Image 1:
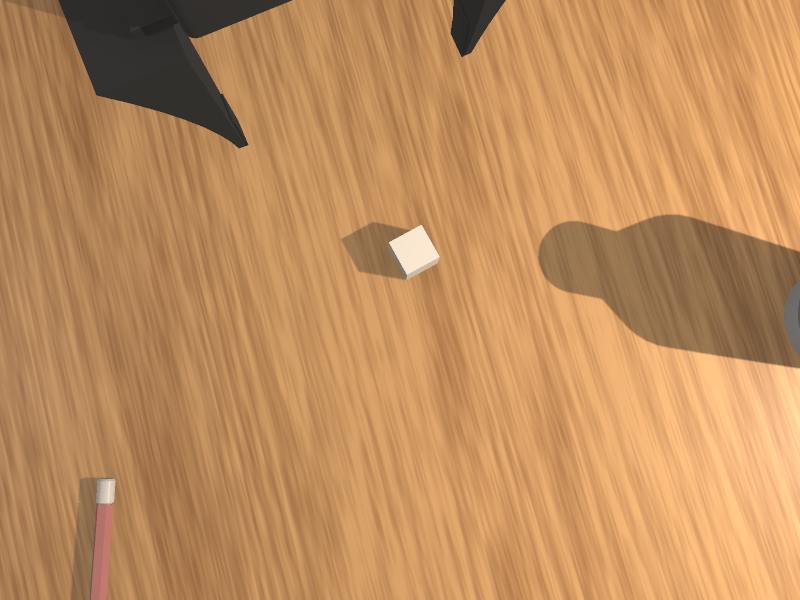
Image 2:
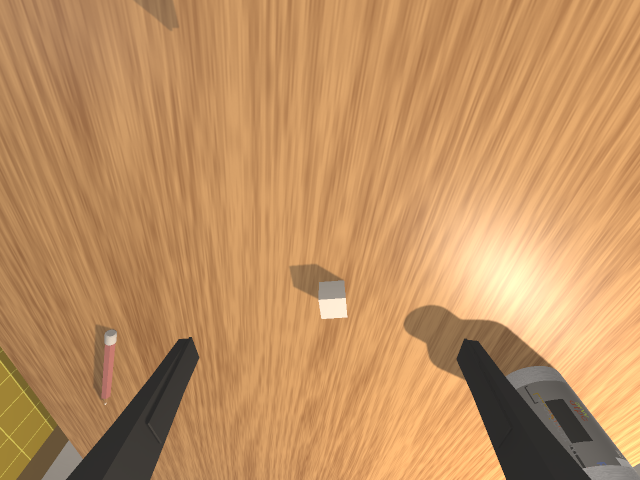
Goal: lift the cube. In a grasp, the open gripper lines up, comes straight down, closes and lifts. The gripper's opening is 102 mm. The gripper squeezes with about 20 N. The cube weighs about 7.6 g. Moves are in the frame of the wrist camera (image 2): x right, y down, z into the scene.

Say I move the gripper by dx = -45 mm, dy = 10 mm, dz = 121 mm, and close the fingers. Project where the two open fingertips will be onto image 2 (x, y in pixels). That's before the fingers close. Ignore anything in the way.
[206, 303] and [330, 303]

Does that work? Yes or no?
No
